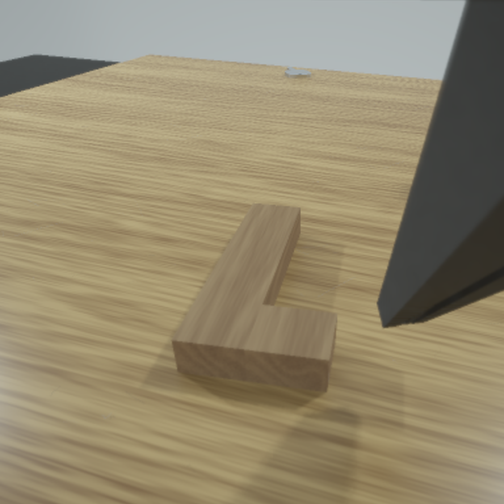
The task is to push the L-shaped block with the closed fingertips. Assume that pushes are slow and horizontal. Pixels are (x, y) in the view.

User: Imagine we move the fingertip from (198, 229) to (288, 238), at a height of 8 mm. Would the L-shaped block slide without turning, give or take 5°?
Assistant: No

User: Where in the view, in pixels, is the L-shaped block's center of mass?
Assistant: (257, 287)

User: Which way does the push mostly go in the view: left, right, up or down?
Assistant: right
